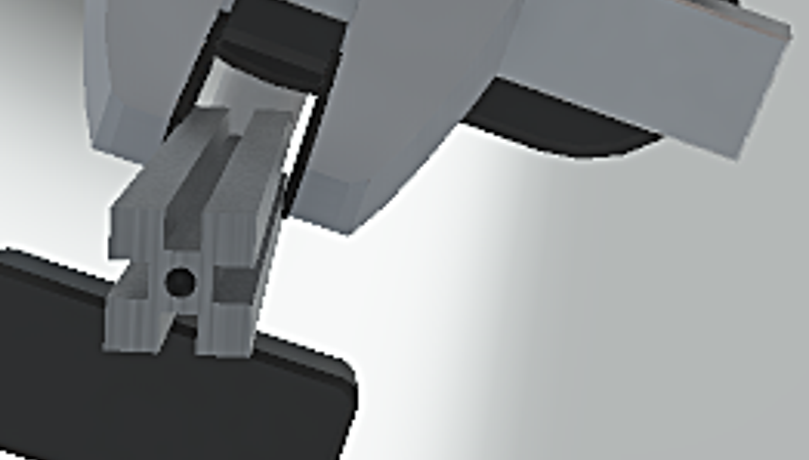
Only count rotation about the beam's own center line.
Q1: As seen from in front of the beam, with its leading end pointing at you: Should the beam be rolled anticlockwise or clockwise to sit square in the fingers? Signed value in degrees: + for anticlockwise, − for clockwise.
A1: -16
